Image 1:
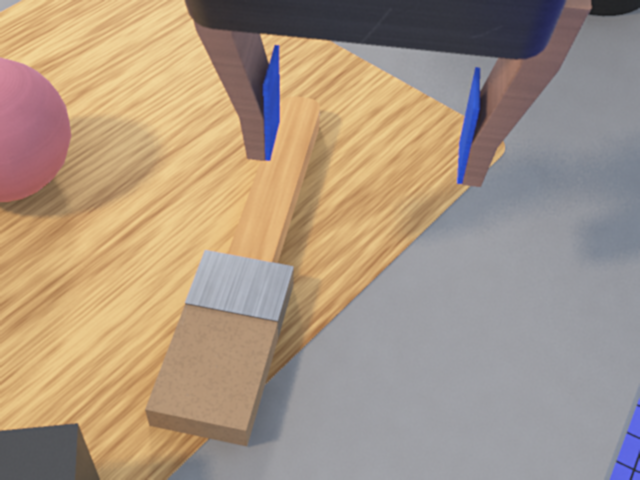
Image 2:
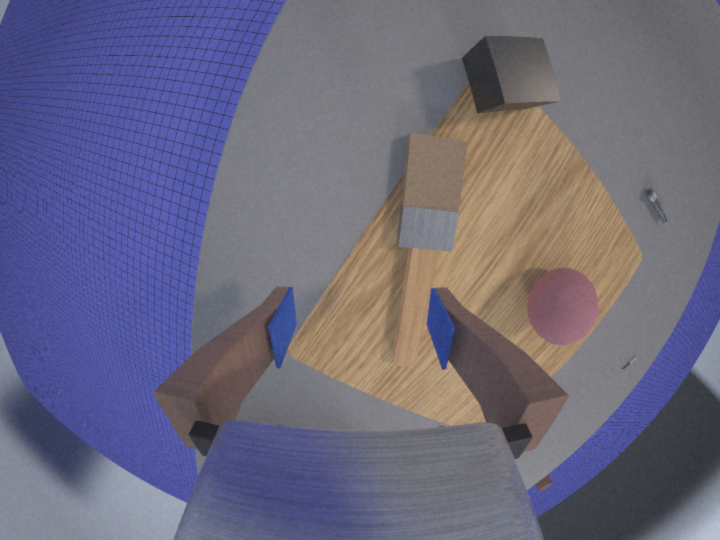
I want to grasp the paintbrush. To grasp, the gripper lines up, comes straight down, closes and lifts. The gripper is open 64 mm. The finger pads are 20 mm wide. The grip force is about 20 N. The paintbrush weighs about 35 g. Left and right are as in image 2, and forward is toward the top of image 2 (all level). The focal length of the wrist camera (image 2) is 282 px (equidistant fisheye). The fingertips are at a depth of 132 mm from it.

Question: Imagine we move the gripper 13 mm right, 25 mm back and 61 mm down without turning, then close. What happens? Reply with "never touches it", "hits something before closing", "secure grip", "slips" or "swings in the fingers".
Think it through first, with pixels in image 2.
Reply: Open fingertips: [334, 295] and [424, 295]
Their height above the table: 5 mm
Way in: a finger hits the paintbrush at [425, 312].
Answer: hits something before closing
